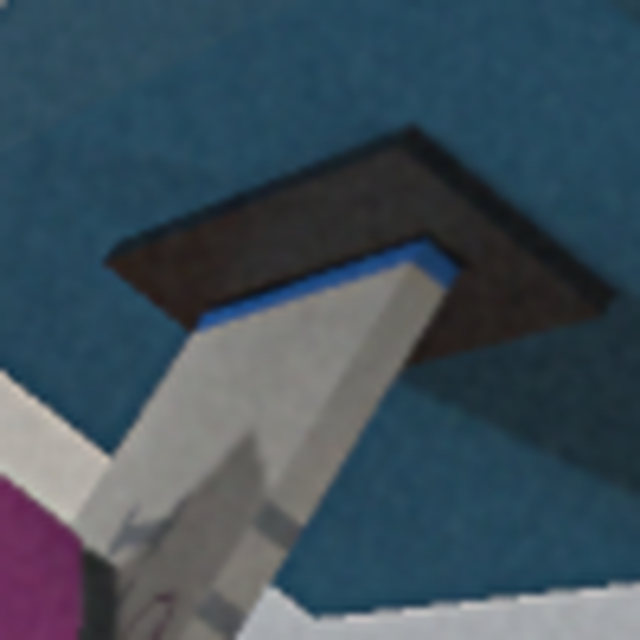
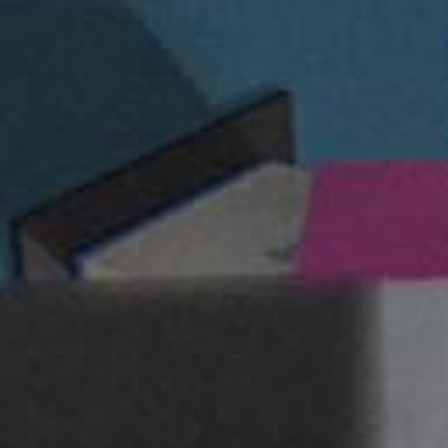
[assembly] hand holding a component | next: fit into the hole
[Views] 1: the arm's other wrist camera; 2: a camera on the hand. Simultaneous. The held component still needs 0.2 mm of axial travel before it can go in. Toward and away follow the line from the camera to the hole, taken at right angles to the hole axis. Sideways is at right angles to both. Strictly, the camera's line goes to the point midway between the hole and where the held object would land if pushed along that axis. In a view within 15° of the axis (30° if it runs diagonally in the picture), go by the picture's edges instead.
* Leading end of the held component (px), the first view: [325, 290]
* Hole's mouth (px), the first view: [330, 287]
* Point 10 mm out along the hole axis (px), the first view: [226, 453]
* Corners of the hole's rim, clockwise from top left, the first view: [205, 305], [428, 230], [473, 267], [244, 336]
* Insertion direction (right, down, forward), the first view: [0.52, -0.74, 0.43]
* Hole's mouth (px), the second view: [171, 213]
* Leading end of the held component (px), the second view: [174, 214]
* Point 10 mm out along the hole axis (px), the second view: [251, 242]
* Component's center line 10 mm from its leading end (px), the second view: [253, 243]
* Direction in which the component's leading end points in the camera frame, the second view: [-0.80, -0.13, 0.59]
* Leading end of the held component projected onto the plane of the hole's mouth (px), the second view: [172, 213]
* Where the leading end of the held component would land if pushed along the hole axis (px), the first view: [327, 286]
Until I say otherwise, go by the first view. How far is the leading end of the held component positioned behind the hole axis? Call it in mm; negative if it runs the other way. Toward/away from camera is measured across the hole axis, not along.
0
